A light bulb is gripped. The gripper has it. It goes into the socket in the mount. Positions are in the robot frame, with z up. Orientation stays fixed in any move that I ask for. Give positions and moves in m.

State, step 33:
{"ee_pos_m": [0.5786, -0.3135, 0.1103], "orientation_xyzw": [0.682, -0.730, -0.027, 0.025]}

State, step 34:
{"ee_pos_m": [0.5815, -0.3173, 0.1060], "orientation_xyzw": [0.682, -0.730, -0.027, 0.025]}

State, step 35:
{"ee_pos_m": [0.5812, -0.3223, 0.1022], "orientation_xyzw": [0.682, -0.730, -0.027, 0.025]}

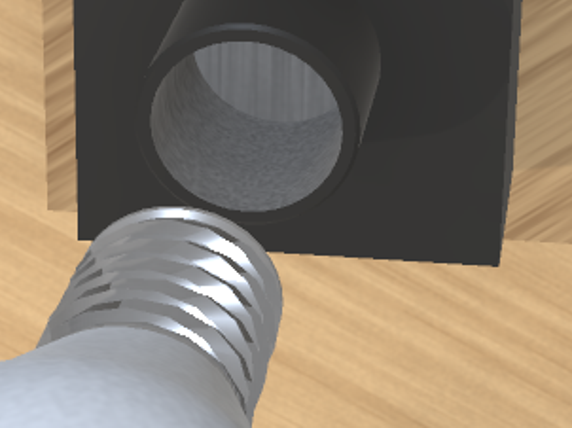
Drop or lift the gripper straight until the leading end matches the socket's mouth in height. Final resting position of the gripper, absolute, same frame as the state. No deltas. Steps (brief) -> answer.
Now at [0.5812, -0.3223, 0.1022]
Move by [0.0000, 0.0000, -0.0266]
x: 0.5812 + 0.0000 = 0.5812
y: -0.3223 + 0.0000 = -0.3223
z: 0.1022 - 0.0266 = 0.0756
Final answer: [0.5812, -0.3223, 0.0756]
